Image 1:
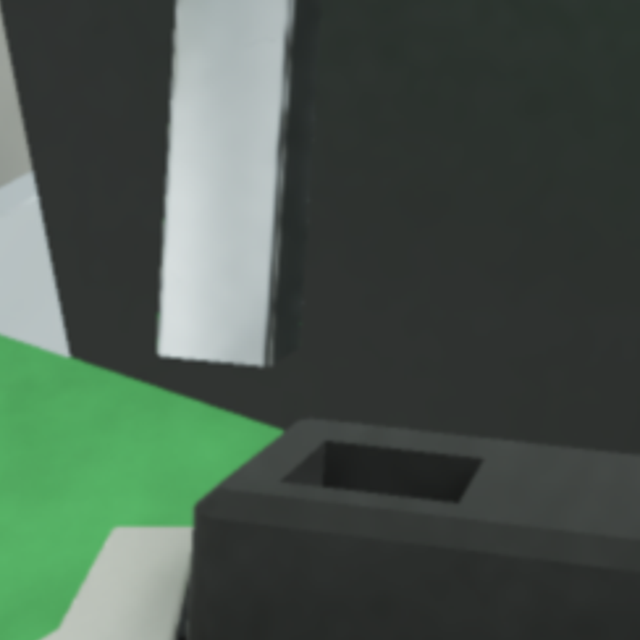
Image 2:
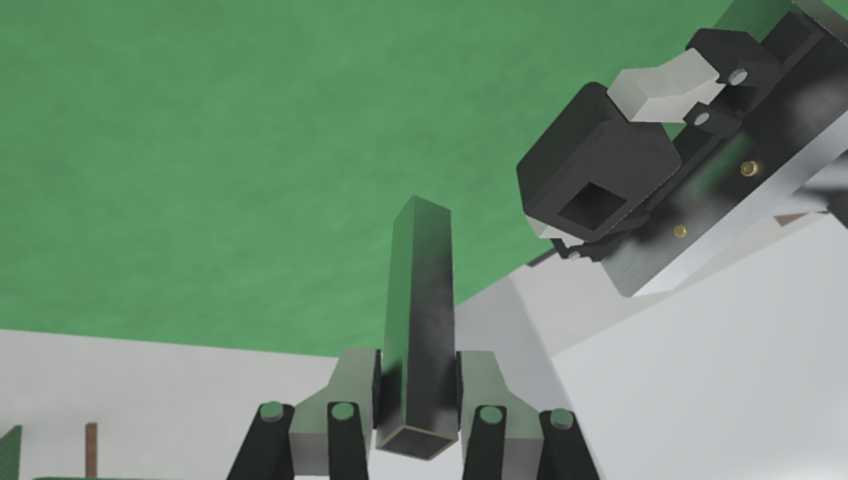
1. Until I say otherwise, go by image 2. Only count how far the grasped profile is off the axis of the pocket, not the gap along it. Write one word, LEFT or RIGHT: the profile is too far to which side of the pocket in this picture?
LEFT
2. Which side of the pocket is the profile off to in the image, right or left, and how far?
Left, 55.5 mm
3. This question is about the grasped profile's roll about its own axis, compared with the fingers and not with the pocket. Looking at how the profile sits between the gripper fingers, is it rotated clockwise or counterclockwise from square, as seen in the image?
Clockwise
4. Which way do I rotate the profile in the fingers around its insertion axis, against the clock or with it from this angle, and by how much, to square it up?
Against the clock, 27°
